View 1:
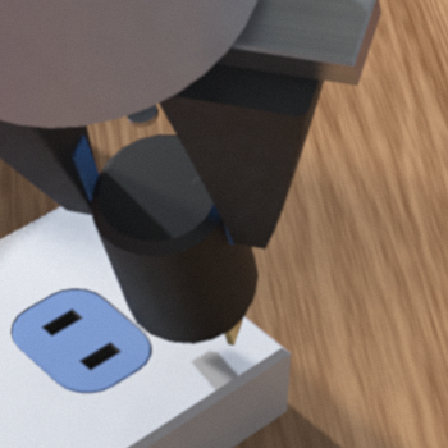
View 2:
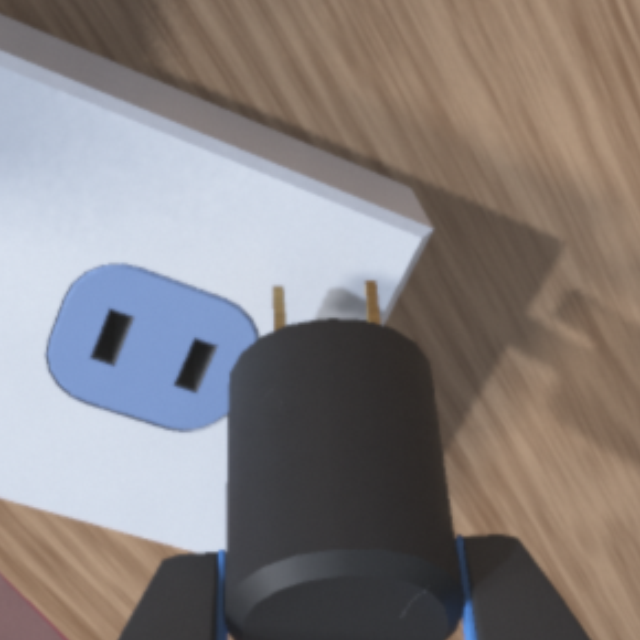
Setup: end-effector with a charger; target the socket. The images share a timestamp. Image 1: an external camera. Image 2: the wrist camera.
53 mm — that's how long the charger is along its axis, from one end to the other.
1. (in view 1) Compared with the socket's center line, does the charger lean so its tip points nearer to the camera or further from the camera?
Further
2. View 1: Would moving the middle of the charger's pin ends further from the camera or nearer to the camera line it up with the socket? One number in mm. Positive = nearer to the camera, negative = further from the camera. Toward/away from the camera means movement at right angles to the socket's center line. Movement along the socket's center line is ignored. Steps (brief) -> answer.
View 1: tip at [206, 326], socket at [81, 339]
View 2: tip at [325, 297], socket at [154, 352]
Let g be the gap along the axis, d the offset away from view 1's camera, and s the offset to the right in view 1
s ≈ 26.1 mm
In view 1 it looks 2.2 mm out along the axis: 0.7 g + 0.71 d - 0.03 s = 2.2
In view 2 it looks -8.0 mm out along the axis: 0.46 g - 0.78 d - 0.43 s = -8.0
Solving: g = 5.3 mm, d = -1.0 mm
Answer: -1.0
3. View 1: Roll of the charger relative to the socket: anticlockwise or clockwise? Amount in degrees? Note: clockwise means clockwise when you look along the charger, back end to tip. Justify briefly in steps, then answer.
Across its tip, its midline runs from [174, 319] to [239, 333]
Matched to the socket, that would run from [183, 306] to [230, 347]
So it's rolled about 29° anticlockwise
Answer: Anticlockwise, 29°
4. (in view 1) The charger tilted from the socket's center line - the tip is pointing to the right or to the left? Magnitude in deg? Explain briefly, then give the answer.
Tip at [206, 326]
50 mm back along its center line: [161, 196]
If it were straight, that would be at [213, 140]
The difference has a component of 52.8 px to the left
At about 5.28 px/mm, that's 52.8 / 5.28 = 10.0 mm
Its back end leans asin(10.0 / 50) = 12° that way, so its tip points to the right
Answer: Right, 12°
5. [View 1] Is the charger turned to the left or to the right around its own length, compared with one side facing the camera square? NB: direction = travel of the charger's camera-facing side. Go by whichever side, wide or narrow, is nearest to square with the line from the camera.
Left
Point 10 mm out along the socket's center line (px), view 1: [80, 304]
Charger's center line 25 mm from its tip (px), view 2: [333, 436]
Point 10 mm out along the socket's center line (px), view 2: [154, 385]
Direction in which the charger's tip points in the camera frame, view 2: [-0.06, -0.77, 0.63]
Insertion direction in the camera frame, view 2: [-0.14, -0.53, 0.84]
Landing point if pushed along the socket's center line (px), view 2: [320, 282]
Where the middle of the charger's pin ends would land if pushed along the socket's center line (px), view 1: [206, 345]
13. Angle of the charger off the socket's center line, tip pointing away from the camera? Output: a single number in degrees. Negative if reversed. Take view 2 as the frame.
-19
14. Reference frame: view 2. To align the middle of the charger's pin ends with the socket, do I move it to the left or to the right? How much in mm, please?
Left, 25.0 mm
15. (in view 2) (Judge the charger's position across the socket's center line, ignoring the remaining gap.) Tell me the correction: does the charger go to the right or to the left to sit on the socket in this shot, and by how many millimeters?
To the left, 25.0 millimeters
